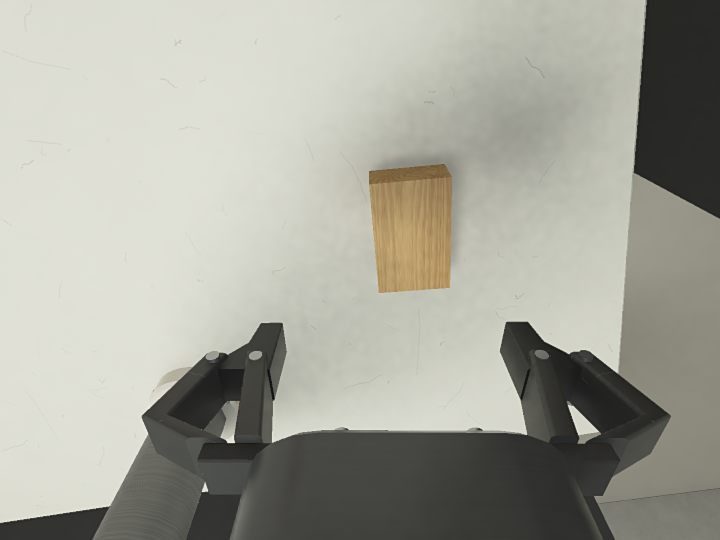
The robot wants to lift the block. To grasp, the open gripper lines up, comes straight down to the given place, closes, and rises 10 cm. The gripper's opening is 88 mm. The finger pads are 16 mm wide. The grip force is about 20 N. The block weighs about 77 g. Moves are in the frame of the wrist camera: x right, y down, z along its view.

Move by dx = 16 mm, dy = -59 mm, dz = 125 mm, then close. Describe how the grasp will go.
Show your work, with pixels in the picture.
Open fingertips: [340, 225] and [463, 224]
Their height above the table: 15 mm
Way in: clear.
The fingers overlap it by 14 mm from their tips.
Width at the pads: 53 mm
Once gripped, the pads press on it head-on.
Weight: about 77 g
Center of mass: [410, 230], 5 mm horizontally from the middle of where it's gripped
The pads can hold that.
Answer: It's held firmly, and lifts cleanly.
